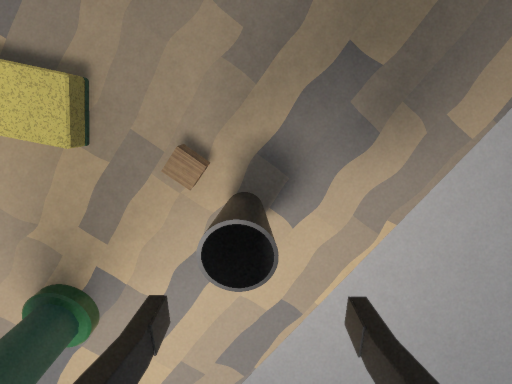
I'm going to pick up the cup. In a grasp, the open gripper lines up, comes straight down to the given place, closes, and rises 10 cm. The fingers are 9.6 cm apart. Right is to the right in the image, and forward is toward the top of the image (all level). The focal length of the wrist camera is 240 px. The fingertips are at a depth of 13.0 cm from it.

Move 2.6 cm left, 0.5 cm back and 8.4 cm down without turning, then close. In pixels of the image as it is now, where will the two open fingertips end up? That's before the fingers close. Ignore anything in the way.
(174, 241) and (282, 242)

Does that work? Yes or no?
Yes

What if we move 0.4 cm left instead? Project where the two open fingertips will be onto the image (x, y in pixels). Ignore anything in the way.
(160, 309) and (337, 310)

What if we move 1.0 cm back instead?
(170, 323) and (344, 324)
